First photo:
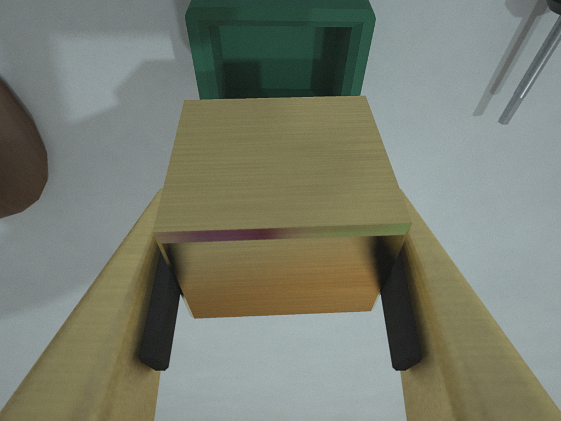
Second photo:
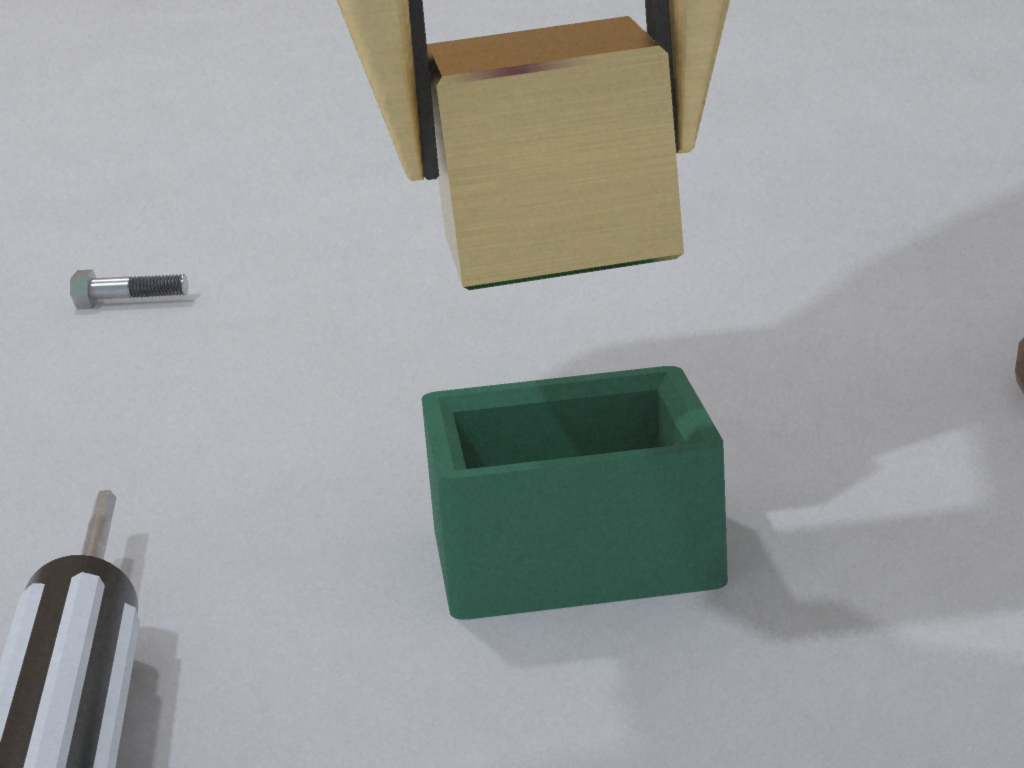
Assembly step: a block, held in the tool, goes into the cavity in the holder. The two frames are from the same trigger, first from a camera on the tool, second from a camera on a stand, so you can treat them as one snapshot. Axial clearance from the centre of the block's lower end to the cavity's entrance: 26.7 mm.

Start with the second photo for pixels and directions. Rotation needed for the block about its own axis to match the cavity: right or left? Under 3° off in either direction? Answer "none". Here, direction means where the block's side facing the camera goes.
none
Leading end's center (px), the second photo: (561, 251)
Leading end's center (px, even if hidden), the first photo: (276, 147)
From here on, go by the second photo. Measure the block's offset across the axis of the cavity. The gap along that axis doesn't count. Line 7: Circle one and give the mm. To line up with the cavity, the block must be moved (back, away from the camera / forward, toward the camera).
Back, away from the camera, 0.8 mm
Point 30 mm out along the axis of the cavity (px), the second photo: (553, 228)
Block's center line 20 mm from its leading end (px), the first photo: (280, 226)
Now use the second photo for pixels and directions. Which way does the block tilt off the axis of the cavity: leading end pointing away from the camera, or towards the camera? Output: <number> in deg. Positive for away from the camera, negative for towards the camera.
+1
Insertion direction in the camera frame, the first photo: [0.00, -0.77, 0.64]
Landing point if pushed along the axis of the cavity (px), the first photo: (276, 77)
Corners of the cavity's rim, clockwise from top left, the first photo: (207, 29), (353, 31), (338, 122), (220, 121)
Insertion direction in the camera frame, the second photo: [0.07, 0.93, 0.37]
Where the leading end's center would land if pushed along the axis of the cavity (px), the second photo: (572, 420)
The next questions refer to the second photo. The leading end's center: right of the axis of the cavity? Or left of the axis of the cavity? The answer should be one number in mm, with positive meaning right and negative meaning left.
+0.9
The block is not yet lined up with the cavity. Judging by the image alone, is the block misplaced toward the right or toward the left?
Toward the right
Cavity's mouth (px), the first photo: (279, 80)
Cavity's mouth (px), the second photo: (566, 418)
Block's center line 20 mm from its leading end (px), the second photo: (547, 117)
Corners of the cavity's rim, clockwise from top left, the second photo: (451, 400), (656, 377), (689, 438), (466, 463)
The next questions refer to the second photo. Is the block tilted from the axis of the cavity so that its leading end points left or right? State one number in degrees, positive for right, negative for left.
+2
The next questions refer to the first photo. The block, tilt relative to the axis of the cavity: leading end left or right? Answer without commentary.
Left
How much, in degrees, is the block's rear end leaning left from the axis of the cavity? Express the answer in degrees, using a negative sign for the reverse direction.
-2
